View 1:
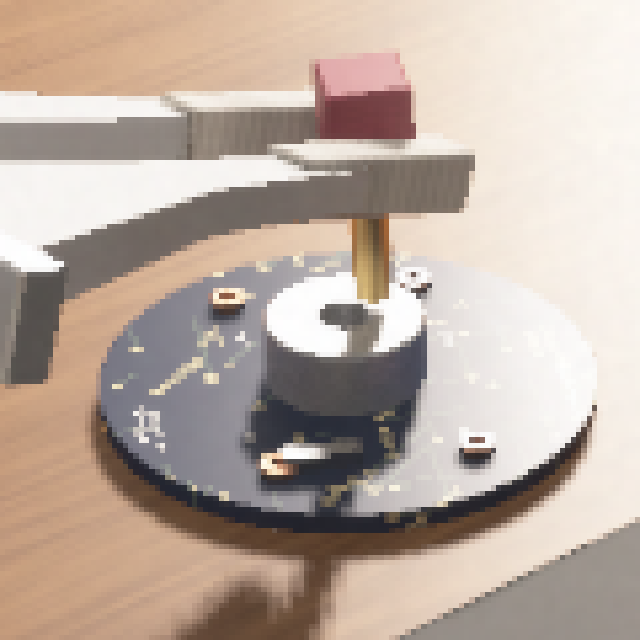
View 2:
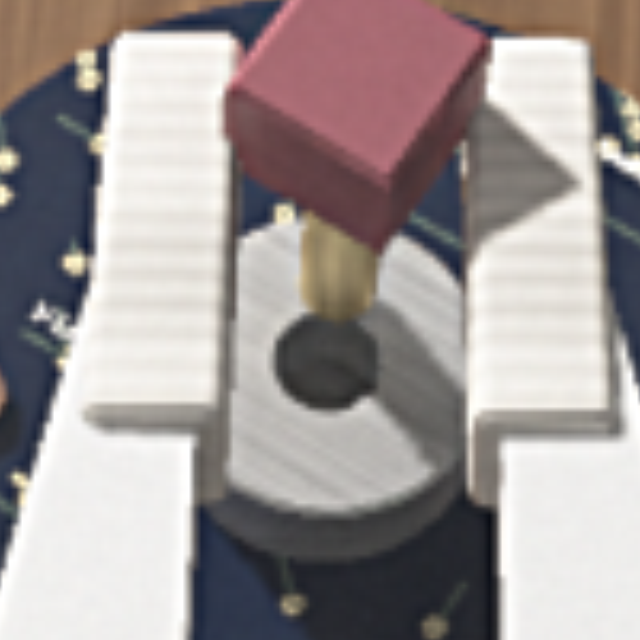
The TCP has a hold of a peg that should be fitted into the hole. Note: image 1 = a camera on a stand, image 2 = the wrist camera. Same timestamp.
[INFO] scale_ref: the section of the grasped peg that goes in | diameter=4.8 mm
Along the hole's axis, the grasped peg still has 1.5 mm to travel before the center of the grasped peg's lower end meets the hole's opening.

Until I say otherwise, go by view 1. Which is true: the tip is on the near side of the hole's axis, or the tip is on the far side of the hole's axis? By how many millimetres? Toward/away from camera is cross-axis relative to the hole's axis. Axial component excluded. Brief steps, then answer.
View 1: tip at (373,292), hole at (344,314)
View 2: tip at (337,285), hole at (328,361)
Let g be the gap along the axis, d the offset away from view 1's camera, and s the offset to the right in view 1
s ≈ 3.6 mm
In view 1 it looks 2.6 mm out along the axis: 0.86 g + 0.51 d = 2.6
In view 2 it looks 0.1 mm across the axis (right is positive): -0.8 d + 0.6 s = 0.1
Solving: g = 1.5 mm, d = 2.6 mm
Answer: 2.6 mm to the far side
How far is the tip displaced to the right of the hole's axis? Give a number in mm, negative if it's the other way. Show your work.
Tip at (373,292), hole at (344,314)
Gap along the axis ≈ 1.5 mm
Pushed straight in, it lands at (373,303)
Its miss has a component of 29.3 px right
Scale that way ≈ 8.23 px/mm
Offset = 29.3 / 8.23 = 3.6 mm
Answer: +3.6
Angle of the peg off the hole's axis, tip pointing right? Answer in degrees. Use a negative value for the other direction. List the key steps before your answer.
Tip at (373,292)
30 mm back along its center line: (361,76)
If it were straight, that would be at (371,73)
The difference has a component of 9.2 px left
At about 8.49 px/mm, that's 9.2 / 8.49 = 1.1 mm
Its back end leans asin(1.1 / 30) = 2° that way, so its tip points right
Answer: +2
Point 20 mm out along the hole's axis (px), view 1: (342,170)
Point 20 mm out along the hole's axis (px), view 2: (344,216)
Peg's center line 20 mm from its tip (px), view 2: (351,146)
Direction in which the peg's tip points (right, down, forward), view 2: [-0.05, 0.45, 0.89]
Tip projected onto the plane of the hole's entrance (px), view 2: (336,295)
